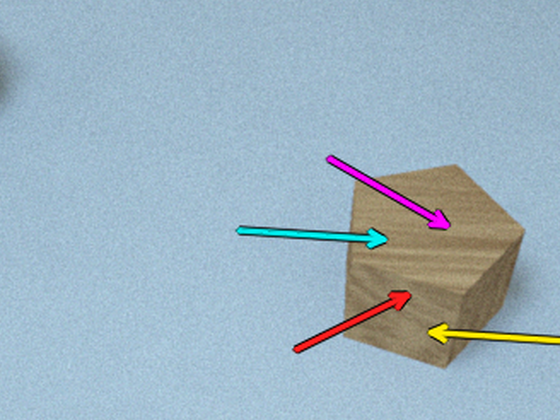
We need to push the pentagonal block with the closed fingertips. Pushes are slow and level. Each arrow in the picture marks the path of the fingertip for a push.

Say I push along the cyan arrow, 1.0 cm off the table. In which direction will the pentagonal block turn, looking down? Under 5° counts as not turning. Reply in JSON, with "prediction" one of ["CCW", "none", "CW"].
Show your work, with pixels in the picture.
The push goes from [239, 230] to [383, 239].
In the picture, it goes mostly right.
The center of mass is at [422, 264]. Projected to the push's height, it's at [419, 281].
The push's line passes above the center of mass.
Pushing right, above the center of mass, turns it clockwise.
Answer: {"prediction": "CW"}
